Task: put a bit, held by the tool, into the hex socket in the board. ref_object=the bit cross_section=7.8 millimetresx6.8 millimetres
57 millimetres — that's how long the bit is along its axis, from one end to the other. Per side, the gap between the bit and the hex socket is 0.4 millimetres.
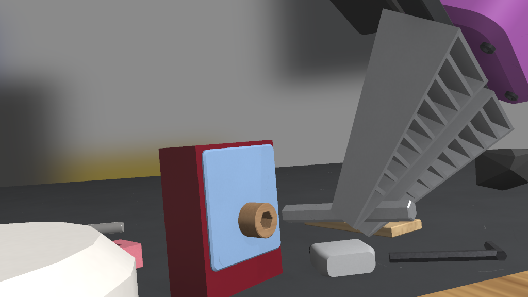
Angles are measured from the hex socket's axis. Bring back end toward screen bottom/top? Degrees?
Toward screen bottom, 3.5°
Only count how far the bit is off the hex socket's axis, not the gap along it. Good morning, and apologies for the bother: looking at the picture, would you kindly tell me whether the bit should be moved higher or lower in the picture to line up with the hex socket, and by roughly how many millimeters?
Lower, by 3.5 mm
